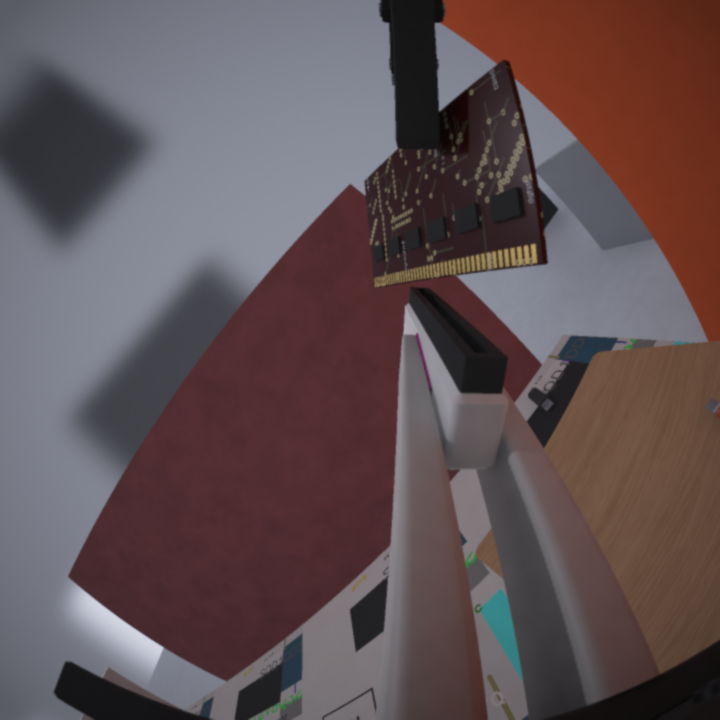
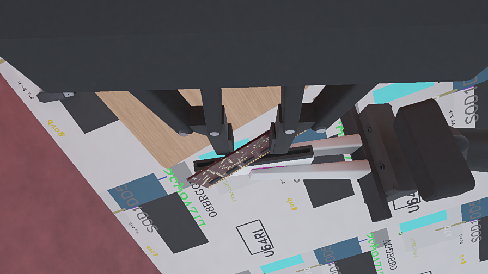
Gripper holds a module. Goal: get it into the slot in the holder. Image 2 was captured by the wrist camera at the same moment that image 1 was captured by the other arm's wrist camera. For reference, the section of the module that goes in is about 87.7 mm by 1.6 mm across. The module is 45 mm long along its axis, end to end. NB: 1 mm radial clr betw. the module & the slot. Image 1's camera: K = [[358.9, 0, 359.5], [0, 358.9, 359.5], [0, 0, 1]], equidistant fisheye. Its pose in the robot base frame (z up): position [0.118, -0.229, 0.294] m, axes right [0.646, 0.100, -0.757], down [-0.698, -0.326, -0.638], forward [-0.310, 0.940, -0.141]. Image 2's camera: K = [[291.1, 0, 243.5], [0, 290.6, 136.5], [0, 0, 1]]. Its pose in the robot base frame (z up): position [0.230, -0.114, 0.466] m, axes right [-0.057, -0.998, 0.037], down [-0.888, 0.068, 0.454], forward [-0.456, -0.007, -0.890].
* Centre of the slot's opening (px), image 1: [439, 307]
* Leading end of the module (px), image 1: [430, 279]
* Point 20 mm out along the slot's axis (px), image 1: [444, 241]
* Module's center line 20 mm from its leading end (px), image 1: [424, 211]
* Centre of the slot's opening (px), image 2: [253, 157]
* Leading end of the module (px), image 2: [258, 157]
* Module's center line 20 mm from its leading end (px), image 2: [254, 152]
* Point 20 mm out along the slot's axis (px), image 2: [253, 148]
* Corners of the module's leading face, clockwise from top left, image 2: [210, 185], [305, 128], [306, 130], [211, 187]
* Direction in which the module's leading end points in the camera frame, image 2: [0.17, 0.27, 0.95]
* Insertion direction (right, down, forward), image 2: [0.03, 0.41, 0.91]
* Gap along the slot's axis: 9 mm
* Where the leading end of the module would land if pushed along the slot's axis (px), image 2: [258, 161]
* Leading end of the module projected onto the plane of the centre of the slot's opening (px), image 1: [428, 308]

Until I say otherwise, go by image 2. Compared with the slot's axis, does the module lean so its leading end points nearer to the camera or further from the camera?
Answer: Further

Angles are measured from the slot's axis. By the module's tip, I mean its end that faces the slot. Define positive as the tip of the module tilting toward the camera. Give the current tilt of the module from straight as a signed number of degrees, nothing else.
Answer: -9

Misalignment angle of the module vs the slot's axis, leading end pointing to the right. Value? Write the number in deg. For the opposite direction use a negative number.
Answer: 8

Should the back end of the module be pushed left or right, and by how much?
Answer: Right, 8°

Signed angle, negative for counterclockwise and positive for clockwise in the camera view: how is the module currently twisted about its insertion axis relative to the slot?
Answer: -21°

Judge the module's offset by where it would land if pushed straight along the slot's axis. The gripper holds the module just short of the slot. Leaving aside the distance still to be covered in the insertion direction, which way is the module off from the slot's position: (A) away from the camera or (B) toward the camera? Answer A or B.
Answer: B

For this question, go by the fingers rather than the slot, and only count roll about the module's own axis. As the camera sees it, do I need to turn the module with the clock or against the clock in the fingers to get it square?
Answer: with

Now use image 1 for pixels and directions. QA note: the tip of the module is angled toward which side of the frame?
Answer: Right
